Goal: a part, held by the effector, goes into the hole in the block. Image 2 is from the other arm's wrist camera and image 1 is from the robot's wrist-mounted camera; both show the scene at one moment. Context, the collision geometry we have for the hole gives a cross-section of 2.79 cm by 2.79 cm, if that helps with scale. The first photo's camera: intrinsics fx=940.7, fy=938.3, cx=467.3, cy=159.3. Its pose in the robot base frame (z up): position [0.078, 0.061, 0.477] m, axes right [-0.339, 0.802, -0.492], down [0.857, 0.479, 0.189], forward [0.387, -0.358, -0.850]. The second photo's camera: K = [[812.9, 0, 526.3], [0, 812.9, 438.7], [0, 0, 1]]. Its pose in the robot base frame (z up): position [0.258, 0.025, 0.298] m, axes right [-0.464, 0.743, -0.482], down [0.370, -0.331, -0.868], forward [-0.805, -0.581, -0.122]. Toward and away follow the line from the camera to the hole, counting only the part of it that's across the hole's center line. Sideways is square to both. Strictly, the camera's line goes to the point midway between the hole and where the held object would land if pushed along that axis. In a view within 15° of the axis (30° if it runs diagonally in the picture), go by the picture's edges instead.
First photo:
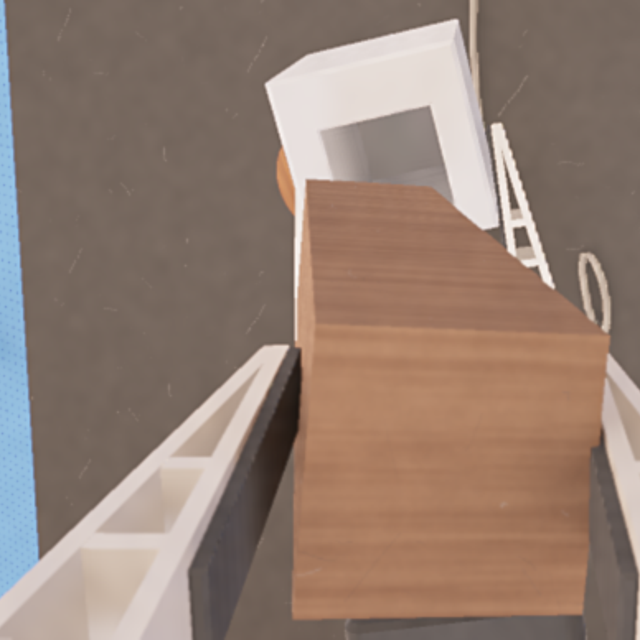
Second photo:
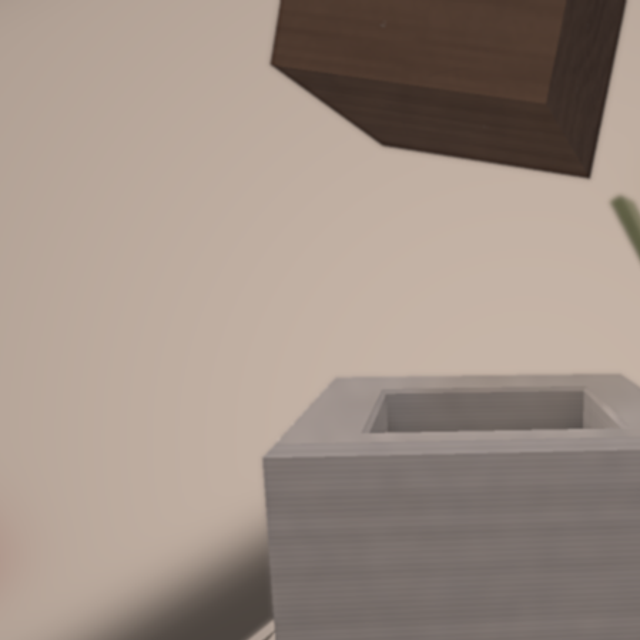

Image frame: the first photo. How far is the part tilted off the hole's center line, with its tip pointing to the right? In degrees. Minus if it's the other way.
-7

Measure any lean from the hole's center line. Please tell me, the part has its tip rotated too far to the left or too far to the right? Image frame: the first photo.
Too far to the left.

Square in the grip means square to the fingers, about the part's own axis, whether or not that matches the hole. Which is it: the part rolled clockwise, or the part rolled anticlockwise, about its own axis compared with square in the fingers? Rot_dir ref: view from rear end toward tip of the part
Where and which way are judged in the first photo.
Clockwise

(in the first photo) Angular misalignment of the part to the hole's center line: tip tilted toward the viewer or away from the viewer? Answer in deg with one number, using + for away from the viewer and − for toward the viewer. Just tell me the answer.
11

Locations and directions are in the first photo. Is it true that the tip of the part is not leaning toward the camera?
Yes

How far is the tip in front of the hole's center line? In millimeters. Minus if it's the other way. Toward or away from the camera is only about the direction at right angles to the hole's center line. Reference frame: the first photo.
-8.8

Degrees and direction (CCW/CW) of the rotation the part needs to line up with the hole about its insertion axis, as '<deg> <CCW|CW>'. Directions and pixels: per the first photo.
19 CCW

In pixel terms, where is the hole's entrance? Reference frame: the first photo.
[388, 172]

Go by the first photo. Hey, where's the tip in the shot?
[364, 244]

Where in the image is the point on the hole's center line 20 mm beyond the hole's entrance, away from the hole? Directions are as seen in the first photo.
[381, 193]

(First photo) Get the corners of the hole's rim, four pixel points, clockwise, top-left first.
[319, 131], [430, 105], [457, 212], [348, 237]

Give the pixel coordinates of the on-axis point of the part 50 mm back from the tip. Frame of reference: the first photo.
[385, 298]

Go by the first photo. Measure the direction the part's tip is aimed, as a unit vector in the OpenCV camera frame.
[-0.18, -0.09, 0.98]

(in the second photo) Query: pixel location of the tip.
[449, 129]

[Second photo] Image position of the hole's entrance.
[491, 406]

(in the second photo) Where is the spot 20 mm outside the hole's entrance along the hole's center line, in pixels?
[489, 240]

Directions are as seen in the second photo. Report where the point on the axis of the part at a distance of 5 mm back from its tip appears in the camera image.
[458, 81]

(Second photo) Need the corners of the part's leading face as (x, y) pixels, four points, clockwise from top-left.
[269, 64], [545, 103], [590, 179], [382, 146]

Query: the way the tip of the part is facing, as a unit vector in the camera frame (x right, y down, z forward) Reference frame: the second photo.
[-0.20, 0.97, 0.11]

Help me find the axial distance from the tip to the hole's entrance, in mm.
31.4 mm

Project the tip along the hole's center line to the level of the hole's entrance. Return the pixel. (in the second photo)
[454, 418]

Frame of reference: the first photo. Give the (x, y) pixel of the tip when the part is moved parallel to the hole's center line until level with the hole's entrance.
[378, 204]
